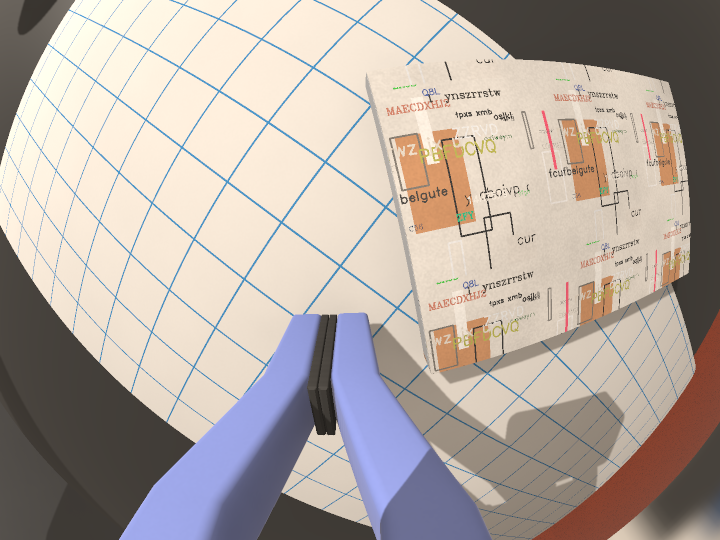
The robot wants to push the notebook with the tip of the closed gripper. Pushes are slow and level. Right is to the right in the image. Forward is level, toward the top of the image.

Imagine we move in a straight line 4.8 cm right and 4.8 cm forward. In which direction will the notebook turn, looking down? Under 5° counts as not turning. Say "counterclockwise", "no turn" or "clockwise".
clockwise

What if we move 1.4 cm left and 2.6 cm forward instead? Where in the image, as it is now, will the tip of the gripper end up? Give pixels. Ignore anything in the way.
(281, 252)
